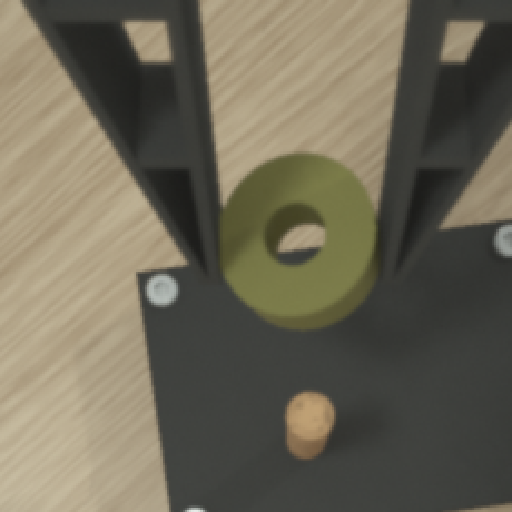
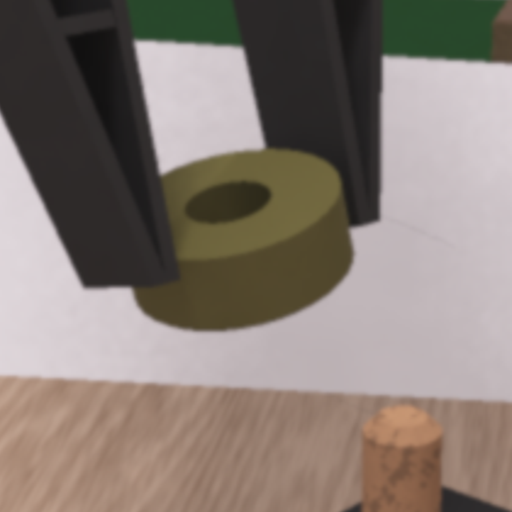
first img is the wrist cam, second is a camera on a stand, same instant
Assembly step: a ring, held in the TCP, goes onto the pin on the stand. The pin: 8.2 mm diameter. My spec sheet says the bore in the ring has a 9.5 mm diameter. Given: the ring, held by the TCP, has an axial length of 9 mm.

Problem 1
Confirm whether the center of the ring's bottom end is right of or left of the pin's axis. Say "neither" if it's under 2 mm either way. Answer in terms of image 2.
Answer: Left
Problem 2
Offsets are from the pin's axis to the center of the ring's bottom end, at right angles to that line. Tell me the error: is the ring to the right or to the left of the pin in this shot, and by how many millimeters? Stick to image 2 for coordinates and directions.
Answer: To the left, 16.7 millimeters
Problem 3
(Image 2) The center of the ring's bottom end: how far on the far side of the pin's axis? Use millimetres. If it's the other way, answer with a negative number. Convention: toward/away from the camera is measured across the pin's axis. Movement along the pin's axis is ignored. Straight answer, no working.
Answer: 17.8
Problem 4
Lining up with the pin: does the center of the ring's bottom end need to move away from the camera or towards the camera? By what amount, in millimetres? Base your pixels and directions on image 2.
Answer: Towards, 17.8 mm
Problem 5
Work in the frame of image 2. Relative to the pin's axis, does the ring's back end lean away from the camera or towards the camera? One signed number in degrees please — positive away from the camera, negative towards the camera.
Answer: -9
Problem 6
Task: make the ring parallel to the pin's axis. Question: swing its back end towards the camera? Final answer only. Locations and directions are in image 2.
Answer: No
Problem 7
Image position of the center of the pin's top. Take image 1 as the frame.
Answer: (310, 414)
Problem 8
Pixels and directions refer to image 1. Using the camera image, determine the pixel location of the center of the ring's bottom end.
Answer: (306, 254)
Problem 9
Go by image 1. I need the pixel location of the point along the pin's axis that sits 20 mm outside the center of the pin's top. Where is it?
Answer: (314, 395)
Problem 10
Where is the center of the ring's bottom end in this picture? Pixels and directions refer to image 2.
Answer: (244, 273)
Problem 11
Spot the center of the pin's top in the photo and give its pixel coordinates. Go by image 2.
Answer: (402, 415)
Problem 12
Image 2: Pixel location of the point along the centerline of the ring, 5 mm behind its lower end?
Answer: (235, 233)
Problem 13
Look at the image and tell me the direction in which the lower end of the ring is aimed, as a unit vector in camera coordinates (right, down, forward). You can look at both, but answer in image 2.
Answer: [0.15, 0.84, 0.52]
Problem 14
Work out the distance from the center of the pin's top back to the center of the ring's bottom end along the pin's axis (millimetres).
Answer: 9.0 mm
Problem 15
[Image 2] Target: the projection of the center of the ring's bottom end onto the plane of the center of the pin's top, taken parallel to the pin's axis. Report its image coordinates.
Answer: (245, 349)
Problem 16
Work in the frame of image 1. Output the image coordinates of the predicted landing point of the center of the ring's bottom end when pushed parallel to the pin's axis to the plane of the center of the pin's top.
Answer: (305, 271)
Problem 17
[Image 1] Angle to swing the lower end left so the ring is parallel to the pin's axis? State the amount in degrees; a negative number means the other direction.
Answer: 13
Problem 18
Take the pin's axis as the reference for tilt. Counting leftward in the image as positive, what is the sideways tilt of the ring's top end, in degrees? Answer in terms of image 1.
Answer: 13°
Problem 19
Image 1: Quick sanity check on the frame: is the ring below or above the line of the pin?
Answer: Above
